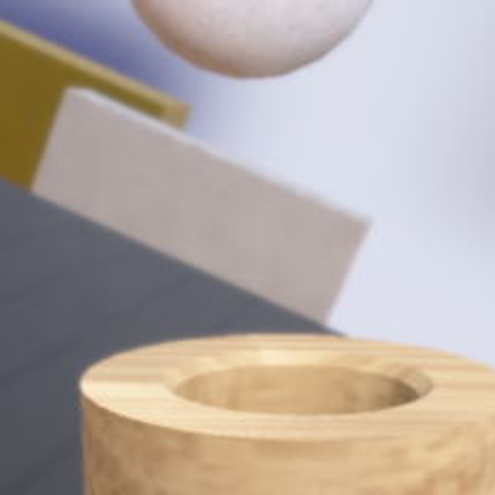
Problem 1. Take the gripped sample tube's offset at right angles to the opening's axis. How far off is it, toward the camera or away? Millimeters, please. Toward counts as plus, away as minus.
+6 mm
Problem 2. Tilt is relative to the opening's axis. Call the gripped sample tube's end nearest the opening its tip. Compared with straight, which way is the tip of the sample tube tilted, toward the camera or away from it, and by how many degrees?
Toward the camera, 6°
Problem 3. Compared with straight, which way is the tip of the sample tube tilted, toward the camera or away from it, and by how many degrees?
Toward the camera, 6°
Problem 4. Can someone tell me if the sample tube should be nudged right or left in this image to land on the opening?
It should be nudged right.
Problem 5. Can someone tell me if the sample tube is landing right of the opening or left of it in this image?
It's landing left of it.
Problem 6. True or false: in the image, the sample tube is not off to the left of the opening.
False
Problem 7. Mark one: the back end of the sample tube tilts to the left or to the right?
left
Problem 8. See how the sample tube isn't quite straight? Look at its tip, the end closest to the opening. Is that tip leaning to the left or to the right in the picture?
Right
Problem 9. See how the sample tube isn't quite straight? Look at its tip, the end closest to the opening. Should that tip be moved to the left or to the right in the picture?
Left
